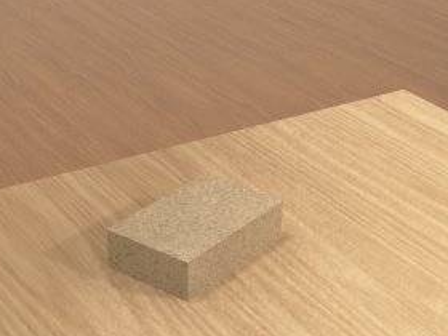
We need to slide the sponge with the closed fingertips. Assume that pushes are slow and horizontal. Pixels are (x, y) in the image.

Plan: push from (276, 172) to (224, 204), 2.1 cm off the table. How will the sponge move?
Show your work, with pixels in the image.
In the image, it goes mostly left.
The center of mass is at (197, 233). Projected to the push's height, it's at (196, 223).
The push's line passes through the center of mass.
Pushing left, through the center of mass, slides it with almost no turn.
Answer: It slides along with almost no turn.
